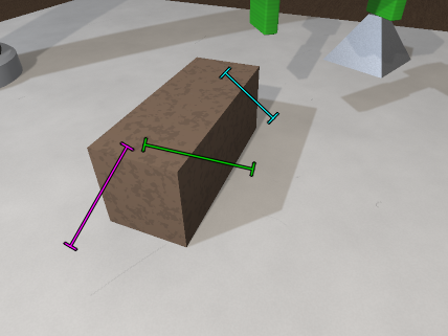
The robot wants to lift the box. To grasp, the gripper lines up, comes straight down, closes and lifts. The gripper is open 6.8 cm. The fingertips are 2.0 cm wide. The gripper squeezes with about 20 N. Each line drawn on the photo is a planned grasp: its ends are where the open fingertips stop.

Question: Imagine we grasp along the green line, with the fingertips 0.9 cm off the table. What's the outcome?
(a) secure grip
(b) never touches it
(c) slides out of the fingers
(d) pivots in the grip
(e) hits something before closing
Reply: a
